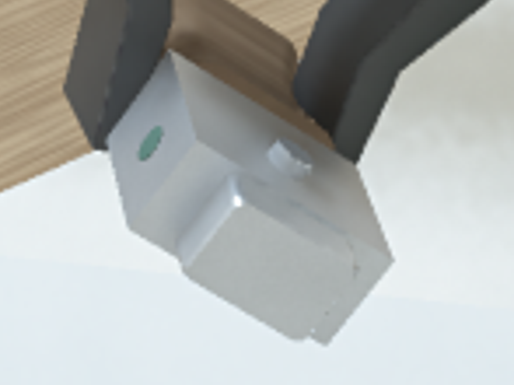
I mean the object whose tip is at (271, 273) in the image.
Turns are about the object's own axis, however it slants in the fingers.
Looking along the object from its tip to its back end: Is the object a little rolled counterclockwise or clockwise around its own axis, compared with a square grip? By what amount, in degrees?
Clockwise, 17°

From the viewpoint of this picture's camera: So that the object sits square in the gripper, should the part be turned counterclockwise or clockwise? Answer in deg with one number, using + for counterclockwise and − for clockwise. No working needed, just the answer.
17

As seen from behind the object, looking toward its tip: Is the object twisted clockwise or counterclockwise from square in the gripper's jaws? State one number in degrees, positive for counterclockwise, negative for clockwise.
17
